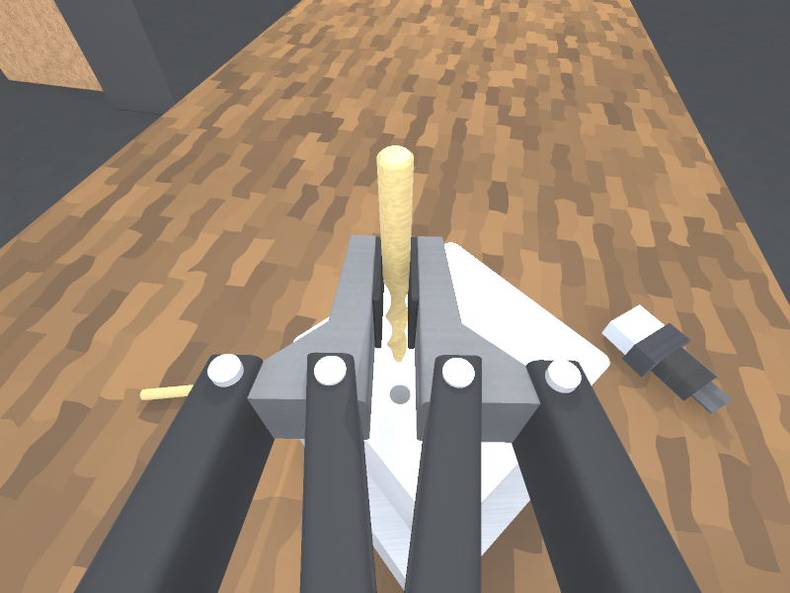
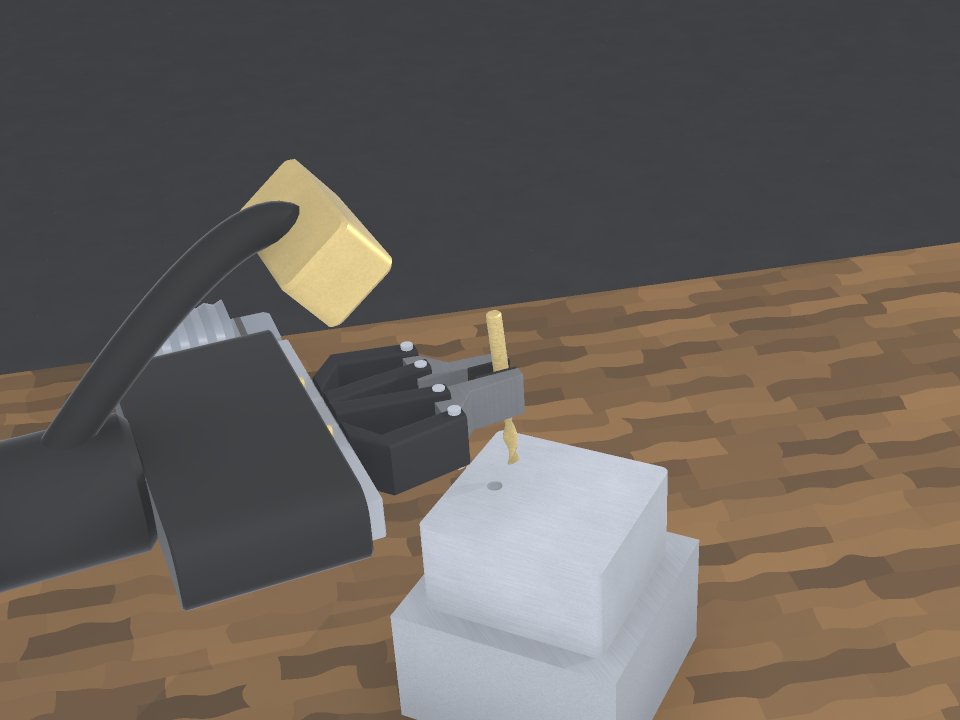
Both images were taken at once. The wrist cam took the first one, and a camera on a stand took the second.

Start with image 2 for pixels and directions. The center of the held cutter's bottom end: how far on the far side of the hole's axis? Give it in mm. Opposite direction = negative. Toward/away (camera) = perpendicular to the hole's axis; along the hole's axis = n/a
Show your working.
Image 2: leading end at [513, 461], hole at [494, 485]
Image 1: leading end at [396, 353], hole at [400, 394]
Let g be the gap along the axis, d the offset away from image 2's camera, and s the offset to the right in image 2
s ≈ 7.5 mm
In image 2 it looks 8.7 mm out along the axis: 0.81 g + 0.59 d - 0.01 s = 8.7
In image 1 it looks -1.4 mm across the axis (right is positive): -0.95 d + 0.32 s = -1.4
Solving: g = 7.9 mm, d = 4.0 mm
Answer: +4.0

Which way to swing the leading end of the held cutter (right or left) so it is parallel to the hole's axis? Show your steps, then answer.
Leading end at [513, 461]
50 mm back along its center line: [498, 347]
If it were straight, that would be at [507, 345]
The difference has a component of 9.5 px left
At about 2.81 px/mm, that's 9.5 / 2.81 = 3.4 mm
Its rear end leans asin(3.4 / 50) = 4° that way, so its leading end points right
Answer: left

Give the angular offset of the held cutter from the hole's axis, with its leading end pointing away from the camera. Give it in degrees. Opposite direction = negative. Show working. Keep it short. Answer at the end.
If it were straight, the held cutter would be seen about 55° from end-on
It's seen about 55° from end-on
Its rear end leans 55 - 55 = 0°
Answer: 0

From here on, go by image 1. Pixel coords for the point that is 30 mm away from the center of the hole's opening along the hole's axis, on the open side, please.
[402, 335]

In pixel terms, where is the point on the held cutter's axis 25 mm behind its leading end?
[396, 303]

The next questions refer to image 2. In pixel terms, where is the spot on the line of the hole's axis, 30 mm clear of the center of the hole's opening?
[490, 418]

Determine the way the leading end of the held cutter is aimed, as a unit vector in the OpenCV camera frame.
[0.12, 0.85, 0.52]

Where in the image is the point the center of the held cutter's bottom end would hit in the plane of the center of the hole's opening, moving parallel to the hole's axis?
[514, 478]

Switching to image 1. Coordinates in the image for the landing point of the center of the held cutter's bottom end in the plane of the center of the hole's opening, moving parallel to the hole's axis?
[396, 367]
